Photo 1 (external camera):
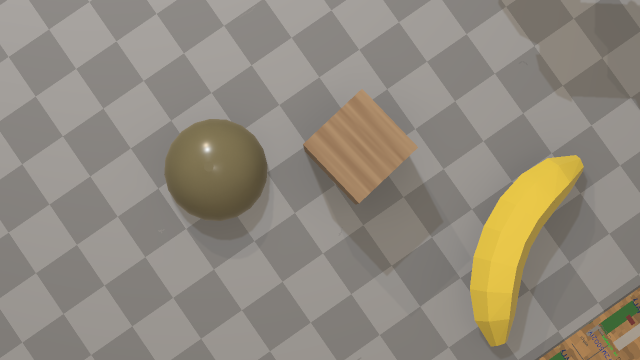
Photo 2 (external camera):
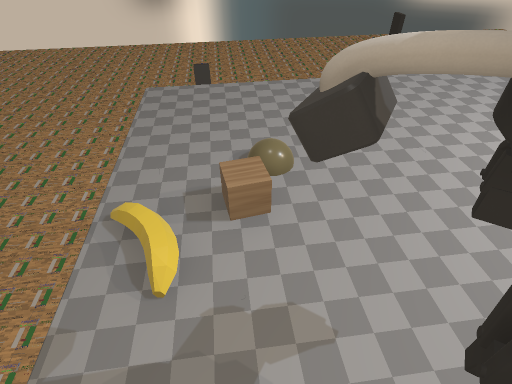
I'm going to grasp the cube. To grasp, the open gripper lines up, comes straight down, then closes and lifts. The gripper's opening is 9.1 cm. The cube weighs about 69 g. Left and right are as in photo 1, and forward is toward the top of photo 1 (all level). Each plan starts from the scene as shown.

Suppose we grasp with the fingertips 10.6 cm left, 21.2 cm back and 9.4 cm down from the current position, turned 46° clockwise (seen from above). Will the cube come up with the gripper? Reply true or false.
true

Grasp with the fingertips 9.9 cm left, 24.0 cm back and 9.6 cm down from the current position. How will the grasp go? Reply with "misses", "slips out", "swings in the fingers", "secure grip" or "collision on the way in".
slips out

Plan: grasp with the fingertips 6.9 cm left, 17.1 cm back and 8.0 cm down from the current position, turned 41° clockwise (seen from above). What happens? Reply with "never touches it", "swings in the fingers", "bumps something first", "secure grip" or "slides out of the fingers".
never touches it

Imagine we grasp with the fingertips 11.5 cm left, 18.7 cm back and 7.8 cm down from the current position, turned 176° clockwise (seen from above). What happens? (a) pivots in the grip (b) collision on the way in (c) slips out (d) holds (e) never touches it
c

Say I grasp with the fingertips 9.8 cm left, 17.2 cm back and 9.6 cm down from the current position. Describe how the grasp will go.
It slips out as the fingers close.

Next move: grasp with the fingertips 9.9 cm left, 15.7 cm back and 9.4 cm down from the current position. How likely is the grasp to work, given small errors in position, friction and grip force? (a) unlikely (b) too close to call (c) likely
a
